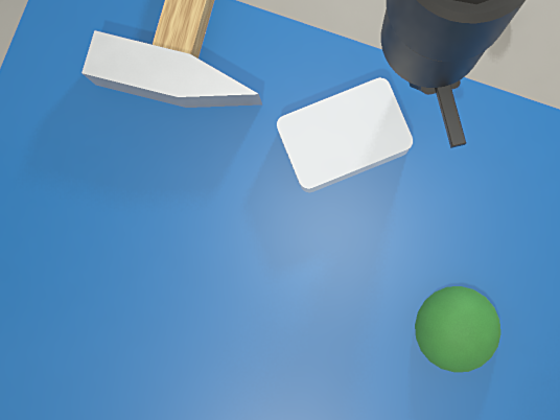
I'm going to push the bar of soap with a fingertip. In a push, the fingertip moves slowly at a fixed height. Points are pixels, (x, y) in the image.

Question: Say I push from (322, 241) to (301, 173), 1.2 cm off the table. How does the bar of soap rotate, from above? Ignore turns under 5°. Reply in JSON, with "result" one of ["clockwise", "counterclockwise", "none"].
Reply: {"result": "clockwise"}
